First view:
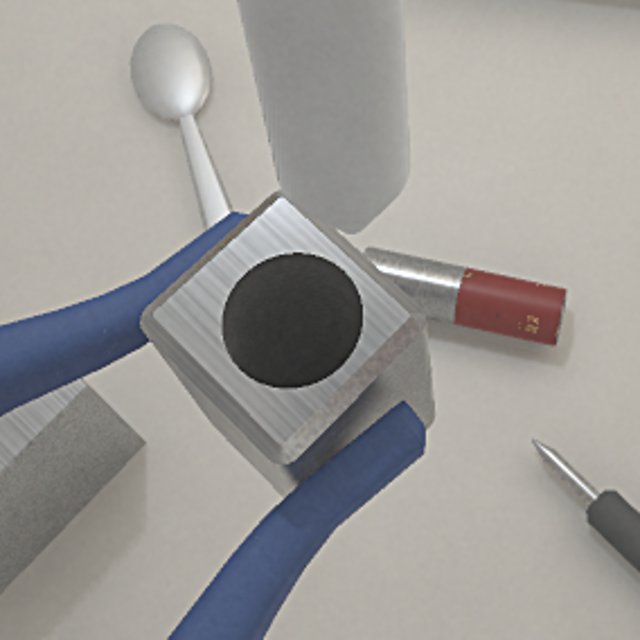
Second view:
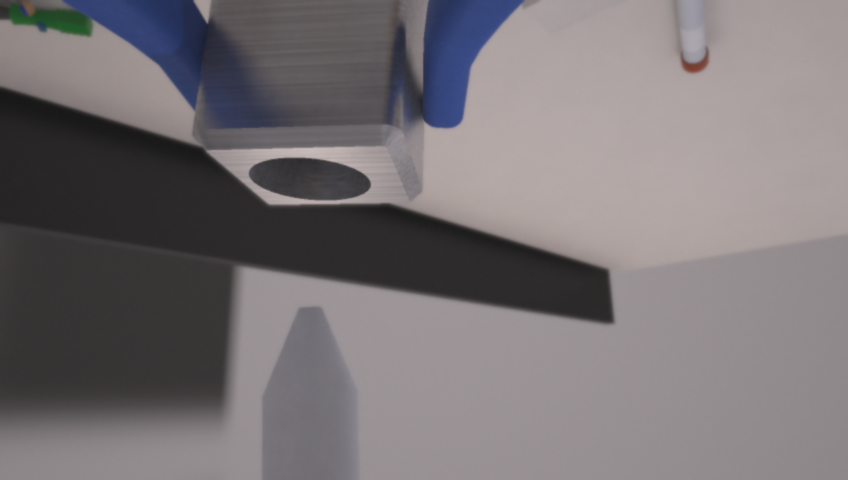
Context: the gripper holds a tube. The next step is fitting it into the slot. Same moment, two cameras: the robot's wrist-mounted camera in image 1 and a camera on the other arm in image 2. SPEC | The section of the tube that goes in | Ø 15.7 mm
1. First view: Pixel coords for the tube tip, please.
[351, 220]
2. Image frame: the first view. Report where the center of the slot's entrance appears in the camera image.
[292, 319]
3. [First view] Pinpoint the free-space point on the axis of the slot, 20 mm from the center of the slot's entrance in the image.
[272, 267]
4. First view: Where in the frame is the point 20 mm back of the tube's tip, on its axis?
[340, 136]
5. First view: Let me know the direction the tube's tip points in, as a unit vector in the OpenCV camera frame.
[-0.03, 0.56, 0.83]
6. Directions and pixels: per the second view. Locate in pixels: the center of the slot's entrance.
[310, 181]
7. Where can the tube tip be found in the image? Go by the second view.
[310, 307]
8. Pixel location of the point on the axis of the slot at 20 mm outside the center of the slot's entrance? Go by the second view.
[300, 305]
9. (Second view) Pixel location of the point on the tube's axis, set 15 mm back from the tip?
[311, 398]
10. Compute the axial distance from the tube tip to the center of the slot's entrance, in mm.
18.7
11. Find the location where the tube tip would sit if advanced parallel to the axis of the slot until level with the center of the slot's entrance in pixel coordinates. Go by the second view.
[318, 203]
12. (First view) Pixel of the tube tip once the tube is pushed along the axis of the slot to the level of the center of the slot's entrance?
[362, 272]
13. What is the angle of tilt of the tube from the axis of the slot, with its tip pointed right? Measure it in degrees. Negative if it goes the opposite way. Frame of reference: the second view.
-5
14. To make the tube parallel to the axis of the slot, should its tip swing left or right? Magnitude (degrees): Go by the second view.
5° right
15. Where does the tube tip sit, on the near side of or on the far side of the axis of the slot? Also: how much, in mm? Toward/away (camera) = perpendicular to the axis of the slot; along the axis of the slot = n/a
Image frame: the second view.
11.3 mm to the far side
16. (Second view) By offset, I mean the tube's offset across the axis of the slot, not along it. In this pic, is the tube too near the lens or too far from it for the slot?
Too far
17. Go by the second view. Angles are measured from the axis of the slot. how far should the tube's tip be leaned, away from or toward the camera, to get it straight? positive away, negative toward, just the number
+3°
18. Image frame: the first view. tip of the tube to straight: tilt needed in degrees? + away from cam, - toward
+5°
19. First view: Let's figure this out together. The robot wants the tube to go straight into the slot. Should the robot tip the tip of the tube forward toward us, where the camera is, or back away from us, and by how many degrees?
Back away from us, 5 degrees.
